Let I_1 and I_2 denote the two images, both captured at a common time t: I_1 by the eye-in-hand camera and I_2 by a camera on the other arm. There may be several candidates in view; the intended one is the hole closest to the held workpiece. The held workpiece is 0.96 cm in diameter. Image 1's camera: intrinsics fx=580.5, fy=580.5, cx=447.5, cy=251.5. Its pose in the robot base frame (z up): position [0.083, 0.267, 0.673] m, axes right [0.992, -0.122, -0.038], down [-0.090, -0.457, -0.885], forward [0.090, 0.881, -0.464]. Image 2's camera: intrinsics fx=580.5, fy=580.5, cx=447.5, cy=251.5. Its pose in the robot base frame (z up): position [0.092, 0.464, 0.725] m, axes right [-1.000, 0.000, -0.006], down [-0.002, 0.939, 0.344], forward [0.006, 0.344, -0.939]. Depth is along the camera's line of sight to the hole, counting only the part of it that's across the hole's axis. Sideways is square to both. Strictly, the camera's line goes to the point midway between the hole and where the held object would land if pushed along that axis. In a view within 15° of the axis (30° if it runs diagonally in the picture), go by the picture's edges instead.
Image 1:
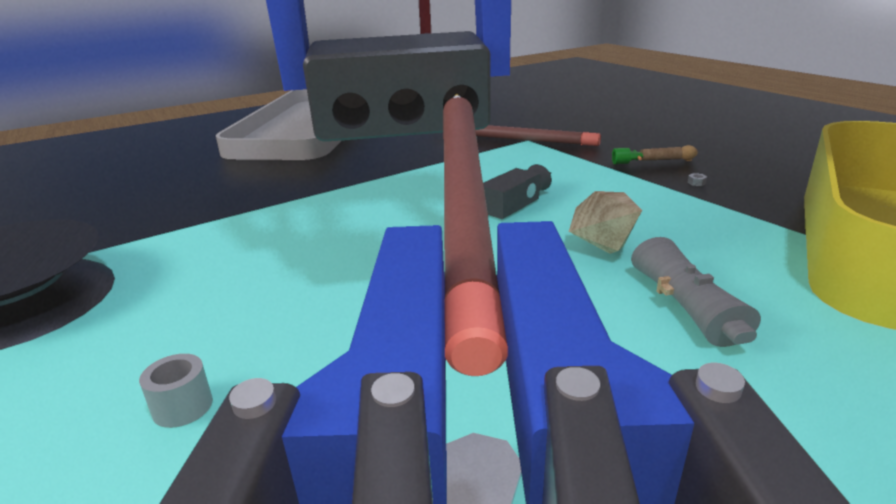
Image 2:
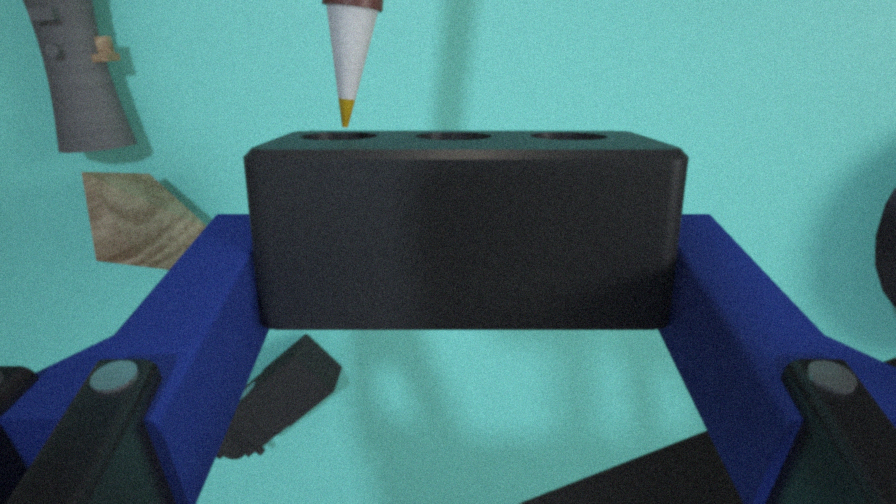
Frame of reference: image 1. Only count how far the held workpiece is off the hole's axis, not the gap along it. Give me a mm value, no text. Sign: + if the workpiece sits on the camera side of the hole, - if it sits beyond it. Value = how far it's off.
3.6
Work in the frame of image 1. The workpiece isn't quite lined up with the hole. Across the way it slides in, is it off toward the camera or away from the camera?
toward
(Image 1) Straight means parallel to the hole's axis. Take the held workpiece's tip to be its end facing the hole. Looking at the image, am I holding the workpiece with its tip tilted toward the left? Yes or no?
No
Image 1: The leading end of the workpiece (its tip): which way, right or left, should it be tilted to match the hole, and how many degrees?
Left, 6°
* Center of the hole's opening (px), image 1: [460, 103]
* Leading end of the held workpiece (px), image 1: [456, 95]
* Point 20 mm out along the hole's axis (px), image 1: [469, 119]
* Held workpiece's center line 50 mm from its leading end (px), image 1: [460, 143]
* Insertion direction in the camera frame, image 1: [-0.12, -0.50, 0.86]
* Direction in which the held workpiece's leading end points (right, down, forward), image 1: [-0.01, -0.51, 0.86]
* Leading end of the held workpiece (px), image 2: [345, 127]
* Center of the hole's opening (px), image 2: [339, 136]
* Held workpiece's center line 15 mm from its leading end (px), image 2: [350, 33]
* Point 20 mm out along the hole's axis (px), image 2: [332, 13]
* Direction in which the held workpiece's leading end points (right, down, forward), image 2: [-0.12, 0.95, 0.30]
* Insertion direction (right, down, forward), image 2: [0.00, 0.96, 0.29]
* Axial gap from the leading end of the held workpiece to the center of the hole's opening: 1.8 mm
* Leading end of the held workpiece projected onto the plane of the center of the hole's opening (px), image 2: [345, 137]
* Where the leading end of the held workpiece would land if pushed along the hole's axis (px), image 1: [456, 94]
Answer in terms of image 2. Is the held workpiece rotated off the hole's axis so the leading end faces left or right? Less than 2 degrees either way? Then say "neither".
Left
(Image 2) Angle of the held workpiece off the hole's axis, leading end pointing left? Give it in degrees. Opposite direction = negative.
+6
